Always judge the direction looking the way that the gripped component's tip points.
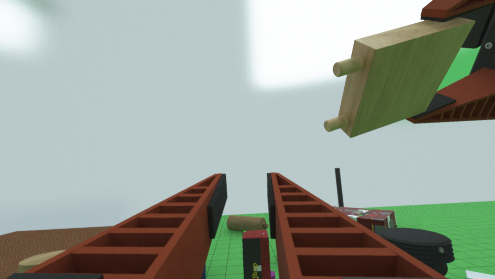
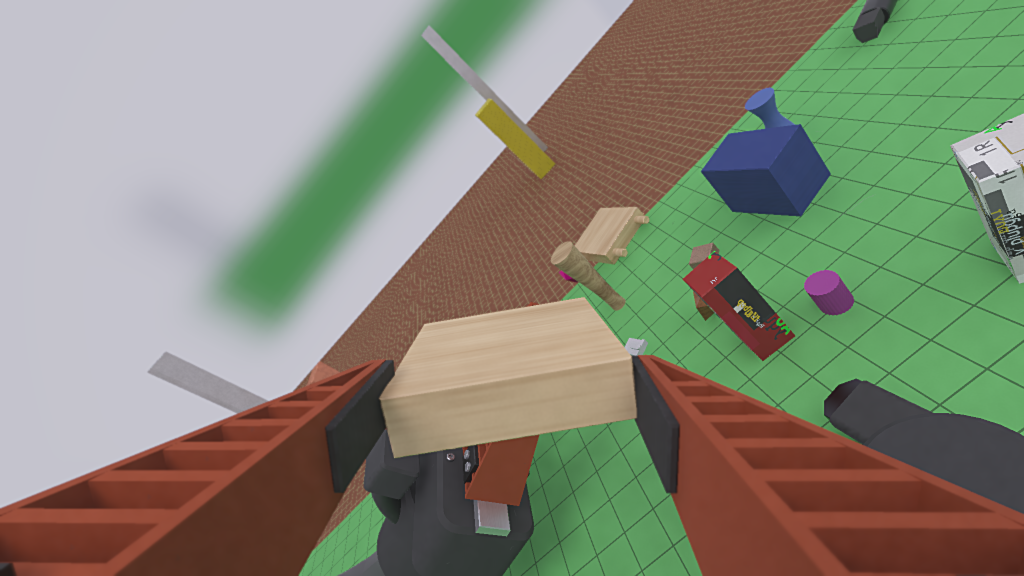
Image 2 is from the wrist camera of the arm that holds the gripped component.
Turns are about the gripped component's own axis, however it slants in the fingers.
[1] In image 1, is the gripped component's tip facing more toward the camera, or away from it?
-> Toward

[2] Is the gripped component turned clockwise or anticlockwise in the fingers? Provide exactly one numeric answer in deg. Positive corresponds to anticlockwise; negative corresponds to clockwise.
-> 7

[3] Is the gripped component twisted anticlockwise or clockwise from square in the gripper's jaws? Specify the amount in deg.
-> 7 deg anticlockwise
